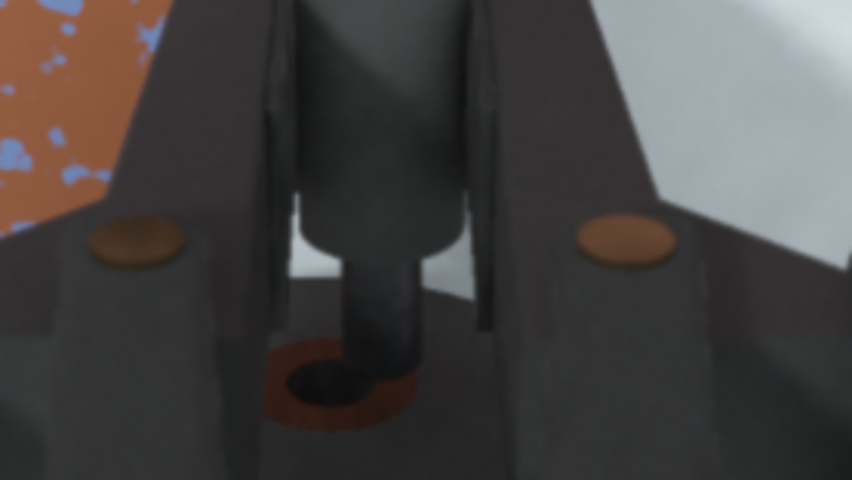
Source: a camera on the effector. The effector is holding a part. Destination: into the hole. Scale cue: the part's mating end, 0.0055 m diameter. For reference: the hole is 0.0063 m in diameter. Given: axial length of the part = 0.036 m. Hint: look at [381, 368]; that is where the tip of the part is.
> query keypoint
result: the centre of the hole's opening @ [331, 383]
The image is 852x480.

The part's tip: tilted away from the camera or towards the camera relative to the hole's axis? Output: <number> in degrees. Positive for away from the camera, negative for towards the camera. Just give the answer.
0
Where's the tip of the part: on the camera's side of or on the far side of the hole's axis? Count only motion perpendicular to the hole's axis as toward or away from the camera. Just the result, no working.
camera's side
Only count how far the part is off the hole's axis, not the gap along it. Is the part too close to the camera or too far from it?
Too close
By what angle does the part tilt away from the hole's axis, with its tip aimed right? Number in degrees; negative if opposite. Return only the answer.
0
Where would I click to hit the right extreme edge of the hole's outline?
[376, 383]
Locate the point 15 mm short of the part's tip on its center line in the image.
[381, 169]
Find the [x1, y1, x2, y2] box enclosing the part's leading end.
[353, 353, 409, 383]
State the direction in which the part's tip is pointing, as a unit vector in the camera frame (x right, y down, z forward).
[0.00, 0.93, 0.38]
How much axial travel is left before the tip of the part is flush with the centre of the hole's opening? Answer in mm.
2.3 mm
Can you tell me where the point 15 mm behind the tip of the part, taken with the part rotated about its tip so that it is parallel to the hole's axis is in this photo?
[381, 169]
